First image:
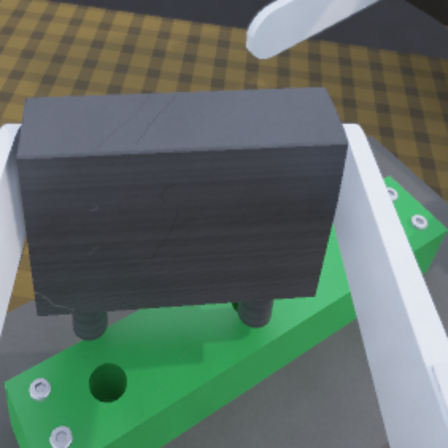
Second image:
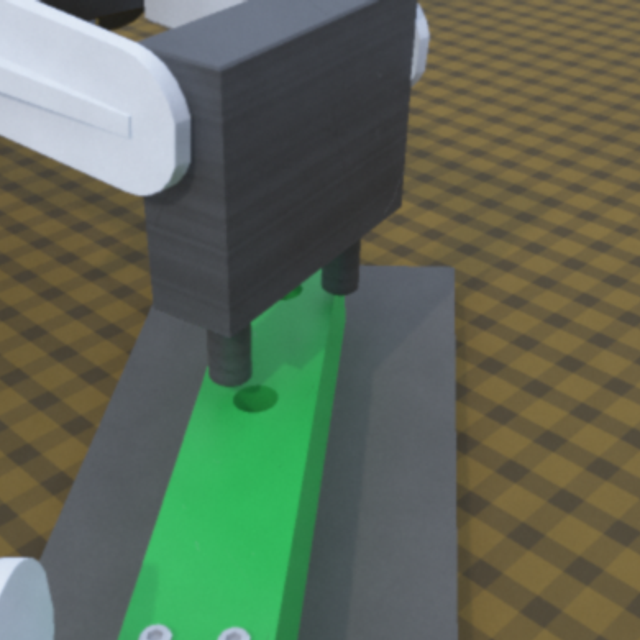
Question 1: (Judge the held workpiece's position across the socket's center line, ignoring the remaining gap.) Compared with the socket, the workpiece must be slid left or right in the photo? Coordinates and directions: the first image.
Right
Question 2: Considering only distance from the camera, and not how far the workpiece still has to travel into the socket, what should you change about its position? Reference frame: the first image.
Move it closer to the camera
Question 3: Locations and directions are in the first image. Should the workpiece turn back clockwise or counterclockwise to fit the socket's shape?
counterclockwise
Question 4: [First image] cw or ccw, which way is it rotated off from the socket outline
cw
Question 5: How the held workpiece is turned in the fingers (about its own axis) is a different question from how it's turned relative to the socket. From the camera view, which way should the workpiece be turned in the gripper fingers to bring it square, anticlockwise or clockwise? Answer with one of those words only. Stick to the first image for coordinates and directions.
clockwise
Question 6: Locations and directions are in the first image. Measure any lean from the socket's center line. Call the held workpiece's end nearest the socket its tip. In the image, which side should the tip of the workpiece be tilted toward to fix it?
Left
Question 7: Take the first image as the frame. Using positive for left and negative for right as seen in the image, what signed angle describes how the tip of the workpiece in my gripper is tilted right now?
-3°
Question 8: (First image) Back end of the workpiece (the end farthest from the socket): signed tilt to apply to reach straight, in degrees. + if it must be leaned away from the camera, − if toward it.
-3°
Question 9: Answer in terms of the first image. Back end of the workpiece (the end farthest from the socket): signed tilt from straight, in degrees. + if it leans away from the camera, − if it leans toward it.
3°
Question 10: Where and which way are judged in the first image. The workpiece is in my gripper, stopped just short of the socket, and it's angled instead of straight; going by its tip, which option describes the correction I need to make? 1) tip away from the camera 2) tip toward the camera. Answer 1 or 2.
1
